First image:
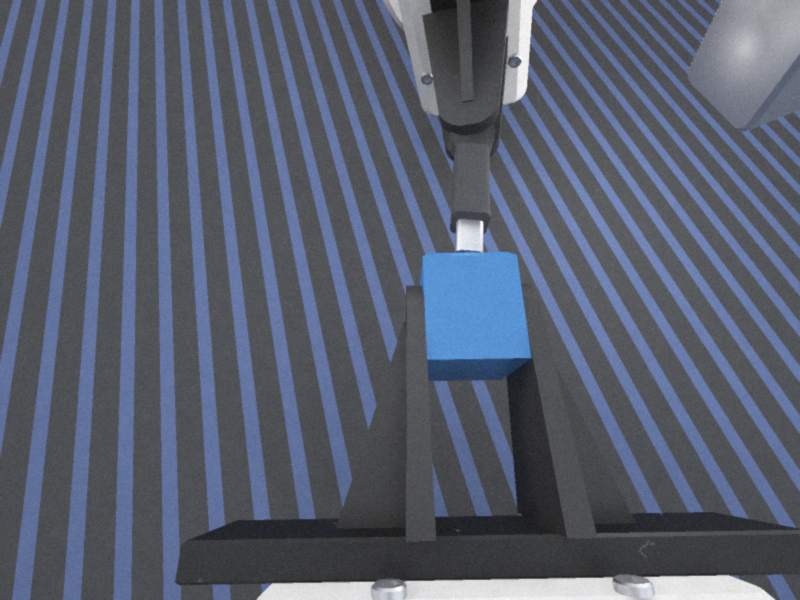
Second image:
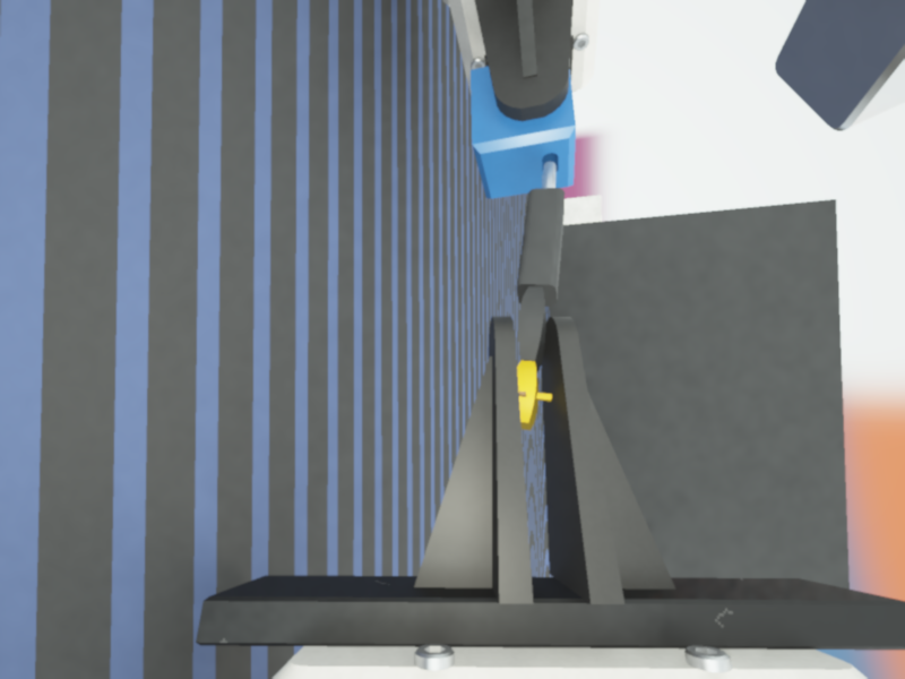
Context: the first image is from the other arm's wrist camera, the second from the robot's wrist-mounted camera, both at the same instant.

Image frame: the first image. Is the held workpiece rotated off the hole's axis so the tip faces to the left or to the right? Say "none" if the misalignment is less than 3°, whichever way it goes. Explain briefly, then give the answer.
Tip at (469, 253)
30 mm back along its center line: (470, 165)
If it were straight, that would be at (459, 151)
The difference has a component of 9.9 px to the right
At about 3.89 px/mm, that's 9.9 / 3.89 = 2.5 mm
Its back end leans asin(2.5 / 30) = 5° that way, so its tip points to the left
So: Left
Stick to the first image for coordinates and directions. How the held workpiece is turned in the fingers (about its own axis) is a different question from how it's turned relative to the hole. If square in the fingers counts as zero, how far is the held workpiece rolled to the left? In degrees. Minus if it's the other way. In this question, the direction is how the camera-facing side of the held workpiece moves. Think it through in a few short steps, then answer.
Across its tip, its midline runs from (455, 252) to (483, 255)
Square in the fingers, that would run from (455, 254) to (483, 253)
So it's rolled about 13° to the right
So: -13
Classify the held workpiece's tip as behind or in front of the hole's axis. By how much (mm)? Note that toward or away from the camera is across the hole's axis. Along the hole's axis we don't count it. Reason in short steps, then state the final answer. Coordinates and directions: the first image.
The first image: tip at (469, 253), hole at (469, 261)
The second image: tip at (550, 171), hole at (550, 164)
Let g be the gap along the axis, d the offset away from the first image's camera, and s the offset to the right in the first image
s ≈ 0.0 mm
In the first image it looks 1.8 mm out along the axis: 0.89 g - 0.46 d = 1.8
In the second image it looks -0.2 mm across the axis (right is positive): -0.97 d + 0.24 s = -0.2
Solving: g = 2.1 mm, d = 0.2 mm
So: Behind, 0.2 mm
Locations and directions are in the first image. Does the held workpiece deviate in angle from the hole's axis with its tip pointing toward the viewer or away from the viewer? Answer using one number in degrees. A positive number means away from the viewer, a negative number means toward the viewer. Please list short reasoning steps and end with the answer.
Tip at (469, 253)
30 mm back along its center line: (470, 165)
If it were straight, that would be at (459, 151)
The difference has a component of 13.7 px away from the viewer
At about 2.72 px/mm, that's 13.7 / 2.72 = 5.0 mm
Its back end leans asin(5.0 / 30) = 10° that way, so its tip points toward the viewer
So: -10
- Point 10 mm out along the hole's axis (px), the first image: (466, 224)
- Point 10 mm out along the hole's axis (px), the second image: (553, 200)
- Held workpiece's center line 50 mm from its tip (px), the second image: (528, 369)
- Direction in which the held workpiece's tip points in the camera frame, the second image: [0.16, -0.92, 0.36]
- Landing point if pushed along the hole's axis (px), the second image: (549, 164)
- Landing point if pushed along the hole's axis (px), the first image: (469, 262)
